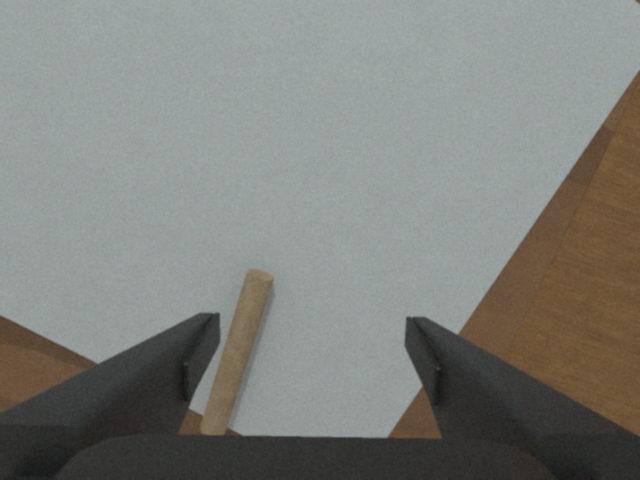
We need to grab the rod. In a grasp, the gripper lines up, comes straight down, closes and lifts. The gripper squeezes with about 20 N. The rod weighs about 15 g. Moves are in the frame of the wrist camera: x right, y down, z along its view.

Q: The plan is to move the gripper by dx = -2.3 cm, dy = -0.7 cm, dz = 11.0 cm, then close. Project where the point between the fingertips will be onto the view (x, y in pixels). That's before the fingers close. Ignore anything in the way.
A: (277, 278)

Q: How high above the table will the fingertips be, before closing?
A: 1.1 cm

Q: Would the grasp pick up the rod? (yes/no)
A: no

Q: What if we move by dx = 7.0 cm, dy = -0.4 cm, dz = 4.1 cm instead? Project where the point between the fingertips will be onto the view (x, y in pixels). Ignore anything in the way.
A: (476, 299)

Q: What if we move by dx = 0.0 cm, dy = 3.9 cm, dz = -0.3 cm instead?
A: (314, 448)
